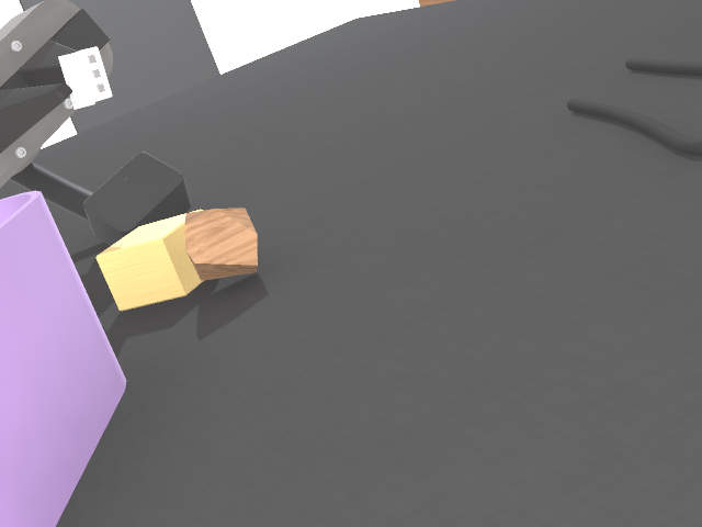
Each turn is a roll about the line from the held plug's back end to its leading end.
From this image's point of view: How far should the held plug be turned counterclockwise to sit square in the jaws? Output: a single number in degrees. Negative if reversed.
+28
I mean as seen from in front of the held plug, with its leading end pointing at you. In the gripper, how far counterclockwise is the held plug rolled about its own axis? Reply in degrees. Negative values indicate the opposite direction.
-28
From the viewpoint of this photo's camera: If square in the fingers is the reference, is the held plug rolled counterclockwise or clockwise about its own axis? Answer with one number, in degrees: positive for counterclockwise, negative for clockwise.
-28
